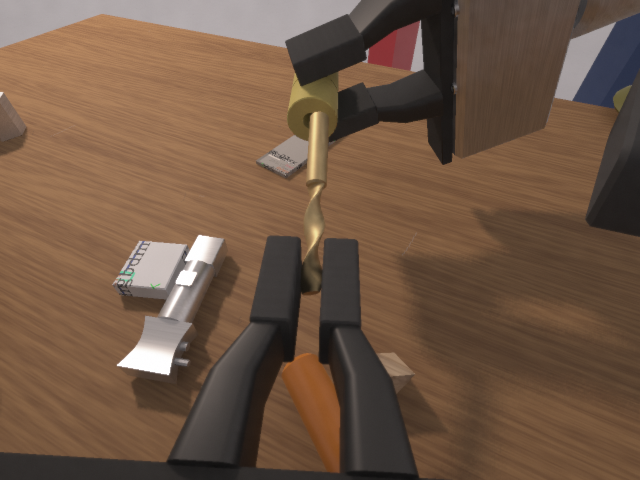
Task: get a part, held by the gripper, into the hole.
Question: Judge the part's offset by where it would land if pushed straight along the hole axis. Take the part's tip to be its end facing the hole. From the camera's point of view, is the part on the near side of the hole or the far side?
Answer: The near side.
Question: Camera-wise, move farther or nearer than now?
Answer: Farther
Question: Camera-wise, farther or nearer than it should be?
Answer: Nearer
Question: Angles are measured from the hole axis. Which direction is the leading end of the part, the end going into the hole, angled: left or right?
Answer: left
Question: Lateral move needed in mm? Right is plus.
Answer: -2.9 mm
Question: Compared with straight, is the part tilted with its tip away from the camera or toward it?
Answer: It's tilted with its tip toward the camera.
